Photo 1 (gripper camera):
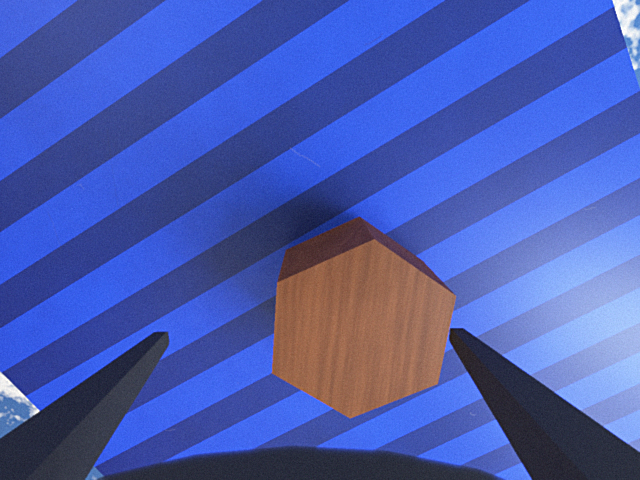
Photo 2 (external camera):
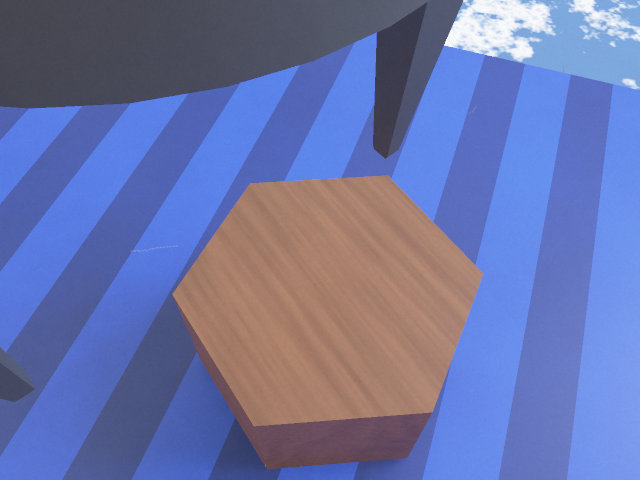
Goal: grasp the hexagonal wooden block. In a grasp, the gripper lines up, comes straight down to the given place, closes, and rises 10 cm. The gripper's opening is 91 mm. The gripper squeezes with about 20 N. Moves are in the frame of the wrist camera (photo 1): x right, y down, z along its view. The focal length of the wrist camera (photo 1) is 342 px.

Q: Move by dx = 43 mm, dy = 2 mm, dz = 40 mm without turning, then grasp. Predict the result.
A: A finger hits the hexagonal wooden block on the way in.

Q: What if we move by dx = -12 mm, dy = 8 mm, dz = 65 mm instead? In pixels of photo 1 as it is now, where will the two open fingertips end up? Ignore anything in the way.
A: (201, 317) and (379, 315)

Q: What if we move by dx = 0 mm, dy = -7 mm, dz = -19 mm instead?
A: (137, 330) and (476, 326)
